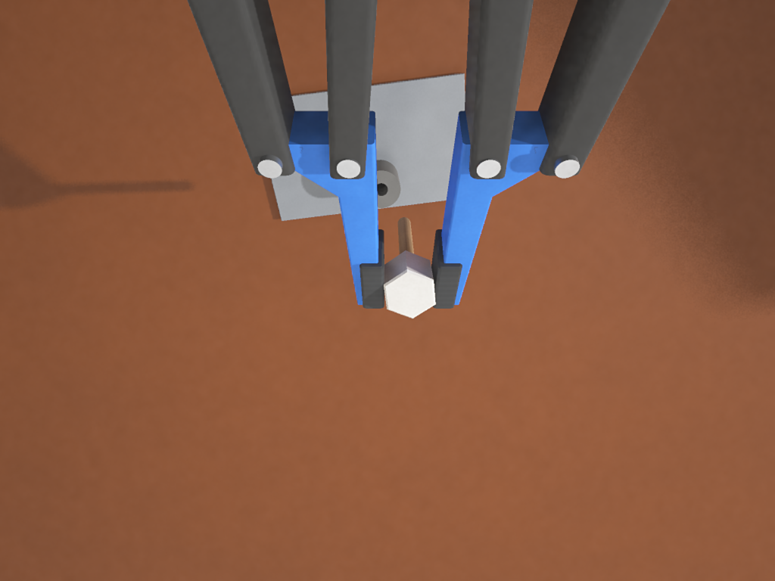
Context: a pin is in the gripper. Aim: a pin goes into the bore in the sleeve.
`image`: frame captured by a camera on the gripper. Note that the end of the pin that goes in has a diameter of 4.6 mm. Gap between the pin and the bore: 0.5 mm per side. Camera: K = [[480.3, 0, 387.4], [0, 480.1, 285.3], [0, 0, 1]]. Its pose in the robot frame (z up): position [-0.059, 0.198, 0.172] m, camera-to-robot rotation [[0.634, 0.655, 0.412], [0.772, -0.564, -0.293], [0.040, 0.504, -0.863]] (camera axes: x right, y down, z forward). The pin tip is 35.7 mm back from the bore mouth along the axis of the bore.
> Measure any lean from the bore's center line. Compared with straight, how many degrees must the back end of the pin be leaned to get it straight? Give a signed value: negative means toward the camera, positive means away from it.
+1.7°
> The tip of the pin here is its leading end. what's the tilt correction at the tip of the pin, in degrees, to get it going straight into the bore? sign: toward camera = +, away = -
+1.7°
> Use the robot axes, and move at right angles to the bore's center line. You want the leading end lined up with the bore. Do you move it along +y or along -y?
-y
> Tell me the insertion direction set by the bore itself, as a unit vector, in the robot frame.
[0.00, 0.00, -1.00]
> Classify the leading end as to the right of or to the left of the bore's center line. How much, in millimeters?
Right, 7.1 mm
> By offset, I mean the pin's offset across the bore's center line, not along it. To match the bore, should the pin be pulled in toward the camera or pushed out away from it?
Pulled in
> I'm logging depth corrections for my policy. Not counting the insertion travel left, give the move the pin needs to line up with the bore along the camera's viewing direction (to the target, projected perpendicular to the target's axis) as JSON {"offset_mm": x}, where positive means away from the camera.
{"offset_mm": -1.4}
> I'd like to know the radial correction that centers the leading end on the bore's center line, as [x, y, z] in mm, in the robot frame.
[-4.9, -5.3, 0.0]
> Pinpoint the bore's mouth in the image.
[381, 189]
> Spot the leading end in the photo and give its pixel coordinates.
[404, 223]
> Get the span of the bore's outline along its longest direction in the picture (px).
13 px
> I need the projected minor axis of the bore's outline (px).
13 px
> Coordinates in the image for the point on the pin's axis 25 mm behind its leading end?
[406, 252]
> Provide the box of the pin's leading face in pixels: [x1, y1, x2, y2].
[397, 217, 410, 229]
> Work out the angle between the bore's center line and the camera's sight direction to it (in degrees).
19.0 degrees
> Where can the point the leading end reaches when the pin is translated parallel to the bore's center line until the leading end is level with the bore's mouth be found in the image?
[398, 190]
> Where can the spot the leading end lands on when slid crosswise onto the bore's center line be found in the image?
[384, 222]
